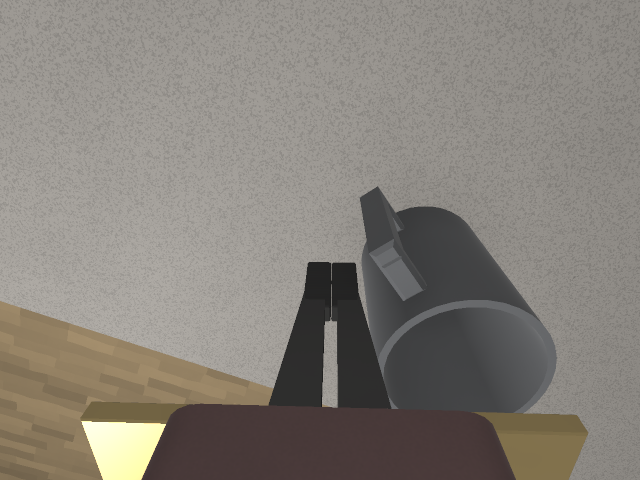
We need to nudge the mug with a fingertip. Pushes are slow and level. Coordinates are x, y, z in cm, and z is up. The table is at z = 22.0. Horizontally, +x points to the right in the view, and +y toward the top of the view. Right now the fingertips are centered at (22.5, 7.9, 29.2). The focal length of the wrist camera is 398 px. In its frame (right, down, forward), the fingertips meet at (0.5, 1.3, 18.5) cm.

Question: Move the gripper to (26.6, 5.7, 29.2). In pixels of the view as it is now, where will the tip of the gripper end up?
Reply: (415, 309)

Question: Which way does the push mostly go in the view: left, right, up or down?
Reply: right

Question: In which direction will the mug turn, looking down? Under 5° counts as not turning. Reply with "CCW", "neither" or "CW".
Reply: neither
